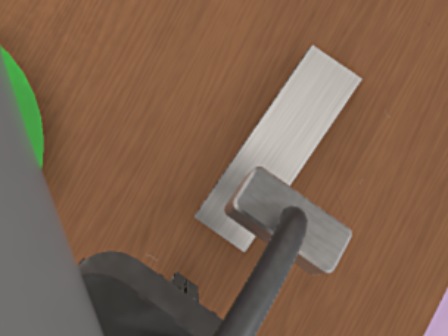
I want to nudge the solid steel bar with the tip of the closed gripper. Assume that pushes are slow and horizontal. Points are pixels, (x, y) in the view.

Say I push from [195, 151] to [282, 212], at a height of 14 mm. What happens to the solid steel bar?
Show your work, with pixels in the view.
In the view, it goes mostly right.
The center of mass is at [277, 147].
The push's line passes below the center of mass.
Pushing right, below the center of mass, turns it counterclockwise.
Answer: It slides, and turns counterclockwise by about 40° (seen from above).
